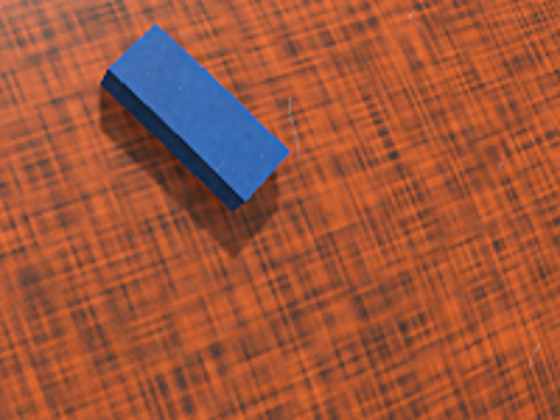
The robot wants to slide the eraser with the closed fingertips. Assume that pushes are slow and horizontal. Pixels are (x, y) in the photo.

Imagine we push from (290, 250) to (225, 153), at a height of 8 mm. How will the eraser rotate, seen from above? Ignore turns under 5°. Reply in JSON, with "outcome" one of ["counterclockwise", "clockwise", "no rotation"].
{"outcome": "no rotation"}
